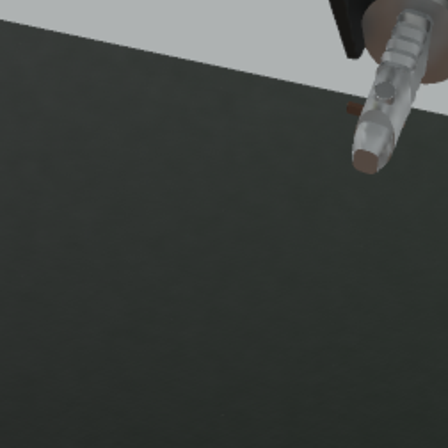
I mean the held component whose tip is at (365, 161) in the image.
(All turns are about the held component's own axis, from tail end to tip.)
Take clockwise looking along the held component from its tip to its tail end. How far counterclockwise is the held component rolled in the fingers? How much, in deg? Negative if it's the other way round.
-11
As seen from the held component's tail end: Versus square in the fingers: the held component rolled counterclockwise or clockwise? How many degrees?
Counterclockwise, 11°
